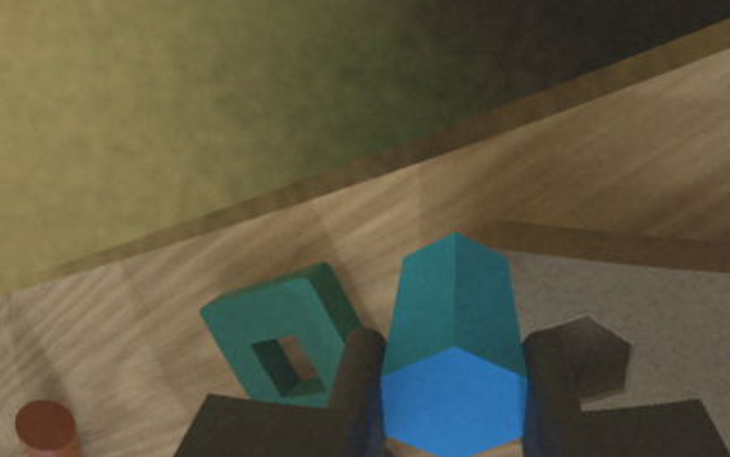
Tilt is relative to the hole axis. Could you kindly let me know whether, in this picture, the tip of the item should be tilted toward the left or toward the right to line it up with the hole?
The tip should be tilted toward the right.
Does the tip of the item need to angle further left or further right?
Further right
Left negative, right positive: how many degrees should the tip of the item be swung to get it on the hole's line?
18.6°
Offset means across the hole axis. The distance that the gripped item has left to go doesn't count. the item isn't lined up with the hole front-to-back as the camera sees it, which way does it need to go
back, away from the camera
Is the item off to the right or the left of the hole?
It's off to the left.
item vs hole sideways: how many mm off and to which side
27 mm, left
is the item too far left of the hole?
yes
